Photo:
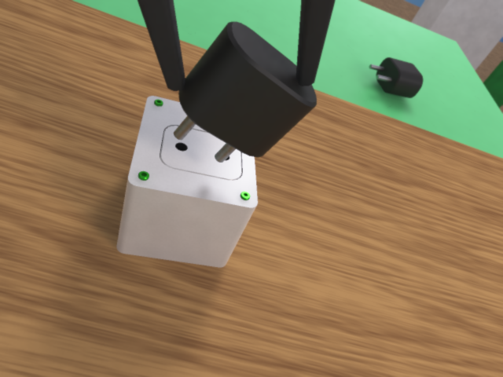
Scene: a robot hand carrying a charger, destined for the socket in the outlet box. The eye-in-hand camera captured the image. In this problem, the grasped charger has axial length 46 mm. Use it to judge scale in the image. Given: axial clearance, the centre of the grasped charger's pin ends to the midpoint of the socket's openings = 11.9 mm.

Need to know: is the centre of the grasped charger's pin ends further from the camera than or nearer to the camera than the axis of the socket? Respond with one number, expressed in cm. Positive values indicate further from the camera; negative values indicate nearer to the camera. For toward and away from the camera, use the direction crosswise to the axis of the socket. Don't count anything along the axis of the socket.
-1.3
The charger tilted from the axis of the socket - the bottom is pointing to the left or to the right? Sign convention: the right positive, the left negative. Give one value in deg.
-20
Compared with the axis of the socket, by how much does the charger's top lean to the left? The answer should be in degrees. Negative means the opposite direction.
-20
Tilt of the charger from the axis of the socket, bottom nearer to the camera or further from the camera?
nearer
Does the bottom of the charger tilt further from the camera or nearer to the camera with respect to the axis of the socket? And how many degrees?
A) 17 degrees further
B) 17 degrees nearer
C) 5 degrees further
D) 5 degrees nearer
D
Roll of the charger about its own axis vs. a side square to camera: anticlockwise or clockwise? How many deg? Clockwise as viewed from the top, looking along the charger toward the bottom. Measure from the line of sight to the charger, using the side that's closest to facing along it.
anticlockwise, 23 degrees
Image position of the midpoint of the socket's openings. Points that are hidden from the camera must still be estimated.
(203, 151)
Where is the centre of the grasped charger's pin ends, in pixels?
(198, 148)
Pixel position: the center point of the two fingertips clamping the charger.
(241, 83)
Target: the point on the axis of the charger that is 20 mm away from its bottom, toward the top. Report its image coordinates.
(229, 114)
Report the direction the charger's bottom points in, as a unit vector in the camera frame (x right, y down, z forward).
[-0.64, 0.57, 0.52]
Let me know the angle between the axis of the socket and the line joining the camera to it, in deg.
50 degrees
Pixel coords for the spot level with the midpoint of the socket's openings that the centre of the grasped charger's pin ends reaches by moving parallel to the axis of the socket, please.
(191, 169)
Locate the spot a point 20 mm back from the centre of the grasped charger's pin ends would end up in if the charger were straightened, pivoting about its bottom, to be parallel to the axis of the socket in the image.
(211, 107)
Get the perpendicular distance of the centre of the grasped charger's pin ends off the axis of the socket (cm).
1.3 cm
